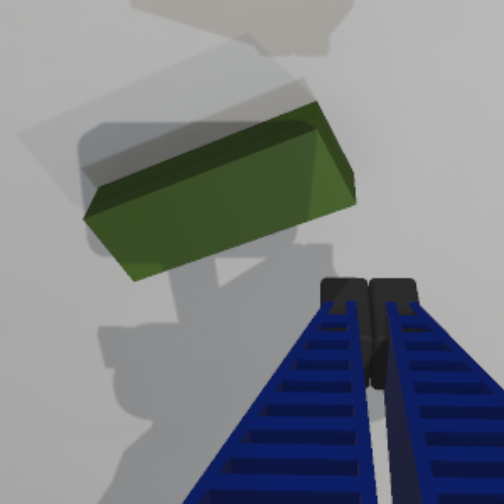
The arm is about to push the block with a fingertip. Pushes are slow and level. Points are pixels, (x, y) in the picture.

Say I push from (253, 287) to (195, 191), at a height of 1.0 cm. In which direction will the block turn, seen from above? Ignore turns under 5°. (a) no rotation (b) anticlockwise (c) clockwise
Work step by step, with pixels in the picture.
In the picture, it goes mostly up.
The center of mass is at (221, 195). Projected to the push's height, it's at (220, 201).
The push's line passes left of the center of mass.
Pushing up, left of the center of mass, turns it clockwise.
Answer: c
